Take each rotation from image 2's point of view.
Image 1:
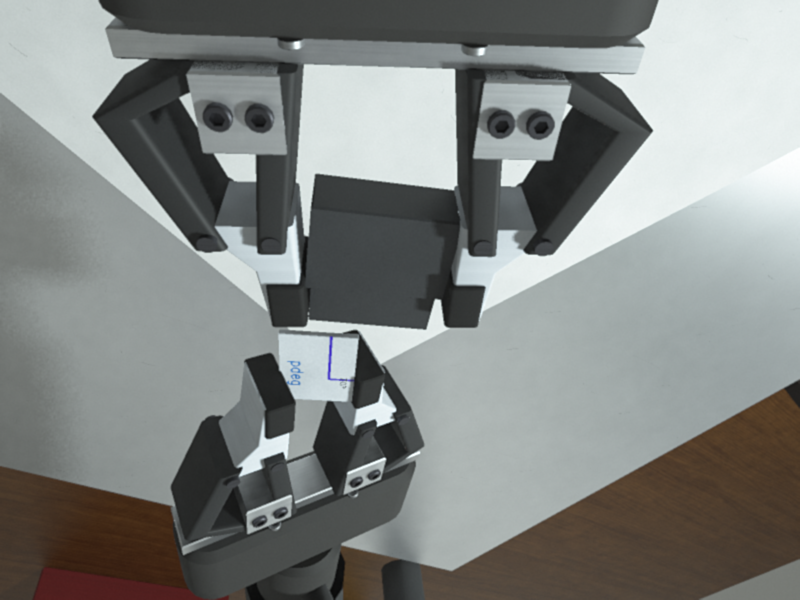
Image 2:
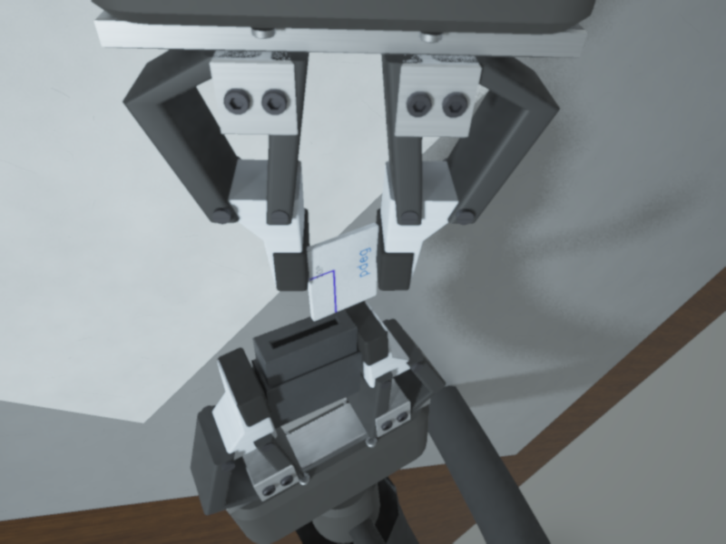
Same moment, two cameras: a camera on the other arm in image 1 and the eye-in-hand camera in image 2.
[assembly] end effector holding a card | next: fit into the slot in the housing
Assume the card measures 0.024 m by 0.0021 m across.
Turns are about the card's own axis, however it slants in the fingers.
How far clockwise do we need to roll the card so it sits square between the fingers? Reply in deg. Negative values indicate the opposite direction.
27
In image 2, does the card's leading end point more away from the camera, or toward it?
Away
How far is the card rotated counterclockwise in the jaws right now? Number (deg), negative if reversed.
27
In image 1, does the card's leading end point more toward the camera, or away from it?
Toward
